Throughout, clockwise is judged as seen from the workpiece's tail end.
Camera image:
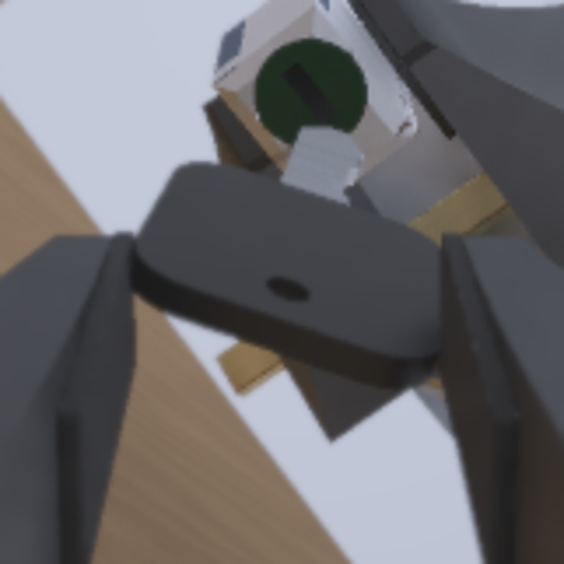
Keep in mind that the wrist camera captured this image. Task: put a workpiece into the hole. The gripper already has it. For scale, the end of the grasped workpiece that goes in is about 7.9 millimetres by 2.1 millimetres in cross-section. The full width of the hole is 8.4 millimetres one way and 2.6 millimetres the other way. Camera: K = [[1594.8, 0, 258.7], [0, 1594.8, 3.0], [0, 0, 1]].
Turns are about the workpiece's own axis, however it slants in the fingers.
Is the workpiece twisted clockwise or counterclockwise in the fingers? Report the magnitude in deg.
clockwise, 17°

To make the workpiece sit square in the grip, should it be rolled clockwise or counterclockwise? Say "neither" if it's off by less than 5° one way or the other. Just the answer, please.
counterclockwise
